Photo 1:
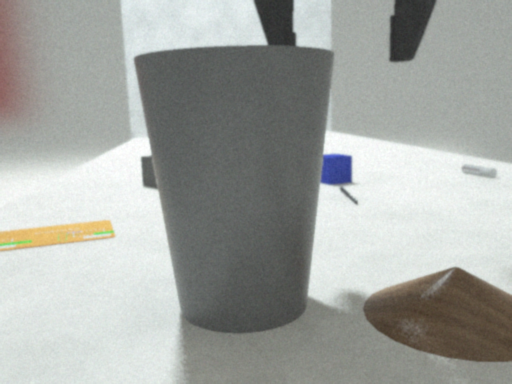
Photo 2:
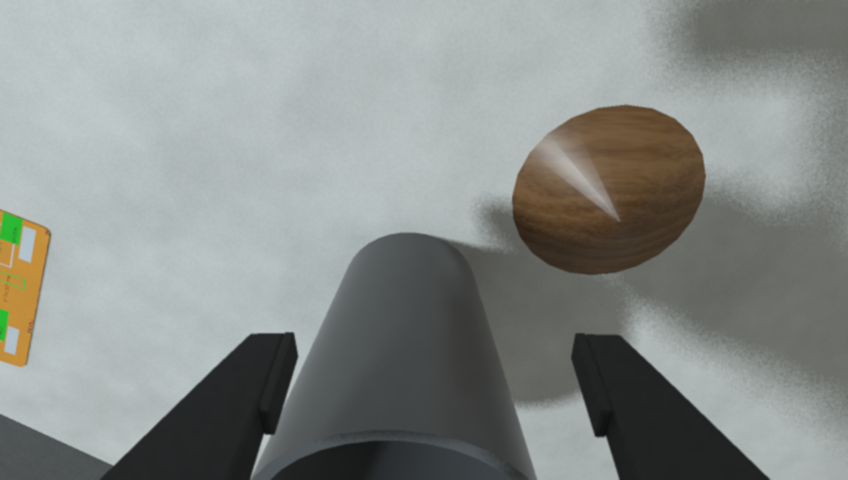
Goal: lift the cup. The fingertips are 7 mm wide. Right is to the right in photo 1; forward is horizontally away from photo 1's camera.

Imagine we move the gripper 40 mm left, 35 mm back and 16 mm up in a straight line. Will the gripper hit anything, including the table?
No
